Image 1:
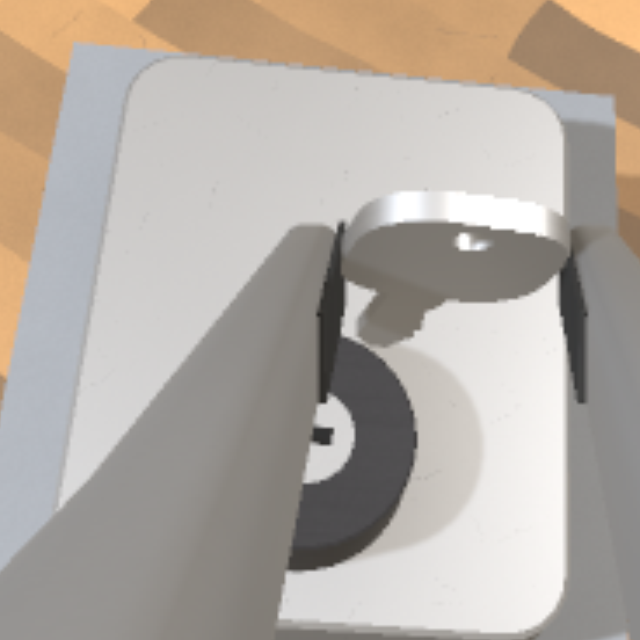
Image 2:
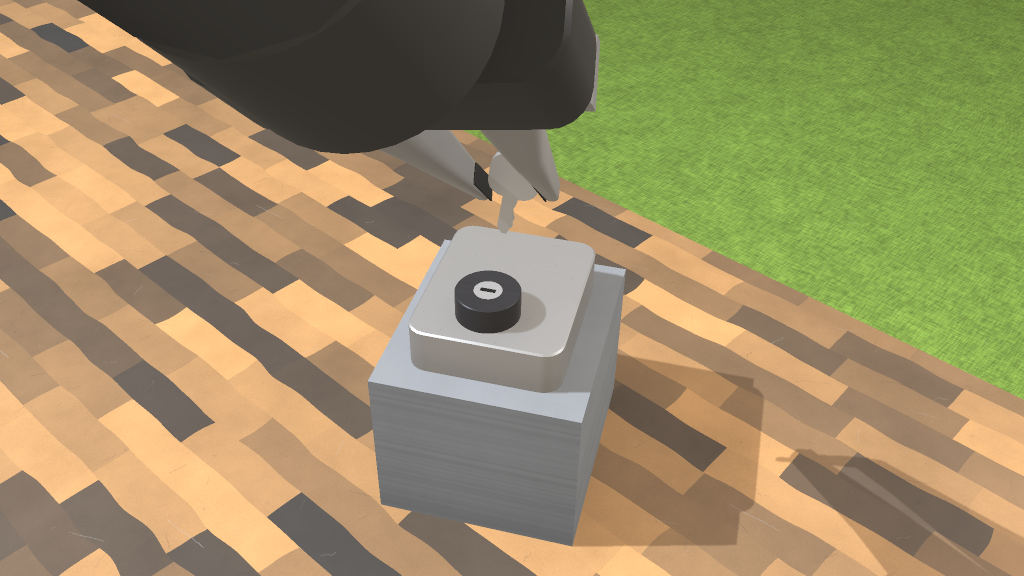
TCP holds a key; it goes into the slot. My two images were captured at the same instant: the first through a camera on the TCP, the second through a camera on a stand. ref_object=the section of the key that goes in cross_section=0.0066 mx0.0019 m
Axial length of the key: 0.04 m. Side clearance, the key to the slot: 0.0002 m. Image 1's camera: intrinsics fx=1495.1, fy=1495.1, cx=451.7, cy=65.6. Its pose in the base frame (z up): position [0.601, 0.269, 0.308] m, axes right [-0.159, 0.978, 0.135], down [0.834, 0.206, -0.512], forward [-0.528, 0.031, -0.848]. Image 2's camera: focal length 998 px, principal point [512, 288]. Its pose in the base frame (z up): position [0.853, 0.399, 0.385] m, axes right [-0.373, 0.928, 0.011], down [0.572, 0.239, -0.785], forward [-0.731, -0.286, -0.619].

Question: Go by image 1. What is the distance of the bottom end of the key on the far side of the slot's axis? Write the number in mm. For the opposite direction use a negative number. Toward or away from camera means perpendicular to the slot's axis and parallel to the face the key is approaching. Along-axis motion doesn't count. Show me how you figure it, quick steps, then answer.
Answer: Image 1: bottom at [378, 338], slot at [306, 434]
Image 2: bottom at [504, 231], slot at [488, 290]
Let g be the gap along the axis, d the offset away from image 1's camera, and s the offset to the right in image 1
s ≈ 6.0 mm
In image 1 it looks 11.7 mm out along the axis: 0.3 g + 0.95 d - 0.05 s = 11.7
In image 2 it looks 24.1 mm out along the axis: 0.78 g + 0.57 d - 0.25 s = 24.1
Solving: g = 30.7 mm, d = 2.9 mm
Final answer: 2.9
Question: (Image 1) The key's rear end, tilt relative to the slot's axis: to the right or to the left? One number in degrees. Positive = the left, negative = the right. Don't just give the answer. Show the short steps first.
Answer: Bottom at [378, 338]
30 mm back along its center line: [455, 247]
If it were straight, that would be at [406, 227]
The difference has a component of 51.9 px to the right
At about 10.33 px/mm, that's 51.9 / 10.33 = 5.0 mm
Its rear end leans asin(5.0 / 30) = 10° that way, so its bottom points to the left
Final answer: -10
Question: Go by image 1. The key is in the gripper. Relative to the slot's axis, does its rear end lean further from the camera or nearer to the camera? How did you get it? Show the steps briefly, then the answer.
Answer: Bottom at [378, 338]
30 mm back along its center line: [455, 247]
If it were straight, that would be at [406, 227]
The difference has a component of 7.9 px nearer to the camera
At about 9.41 px/mm, that's 7.9 / 9.41 = 0.8 mm
Its rear end leans asin(0.8 / 30) = 2° that way, so its bottom points further from the camera
Final answer: nearer
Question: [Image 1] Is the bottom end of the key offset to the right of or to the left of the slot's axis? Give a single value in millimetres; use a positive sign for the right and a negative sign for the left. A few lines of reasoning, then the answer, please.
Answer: Bottom at [378, 338], slot at [306, 434]
Gap along the axis ≈ 30.5 mm
Pushed straight in, it lands at [356, 421]
Its miss has a component of 46.4 px to the right
Scale that way ≈ 7.67 px/mm
Offset = 46.4 / 7.67 = 6.0 mm
Final answer: 6.0
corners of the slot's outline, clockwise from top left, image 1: [280, 423], [333, 428], [332, 445], [278, 441]
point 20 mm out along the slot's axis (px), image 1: [314, 383]
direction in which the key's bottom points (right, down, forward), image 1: [-0.29, 0.45, 0.85]
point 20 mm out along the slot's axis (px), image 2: [487, 252]
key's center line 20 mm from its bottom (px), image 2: [511, 194]
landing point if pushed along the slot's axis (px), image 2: [503, 289]
